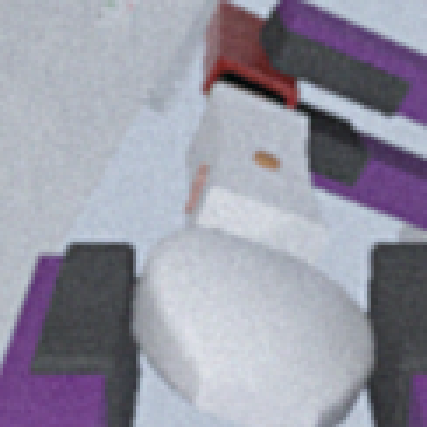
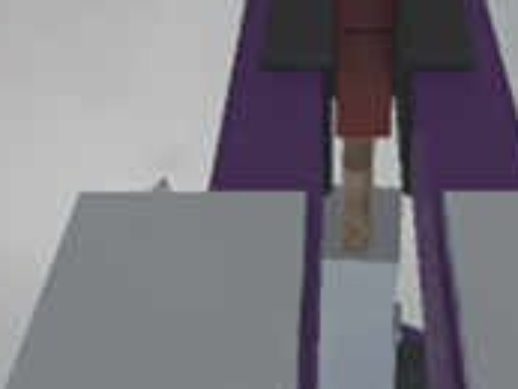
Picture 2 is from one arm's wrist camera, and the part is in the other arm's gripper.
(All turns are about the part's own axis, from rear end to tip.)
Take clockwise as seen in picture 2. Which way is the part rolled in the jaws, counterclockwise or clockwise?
Counterclockwise
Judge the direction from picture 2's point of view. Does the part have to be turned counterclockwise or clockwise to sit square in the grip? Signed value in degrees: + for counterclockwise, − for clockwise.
-22
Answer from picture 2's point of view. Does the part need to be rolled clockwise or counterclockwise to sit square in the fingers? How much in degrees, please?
Clockwise, 22°
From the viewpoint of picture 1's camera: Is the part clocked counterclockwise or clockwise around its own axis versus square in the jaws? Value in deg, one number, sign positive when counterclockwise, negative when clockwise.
-22
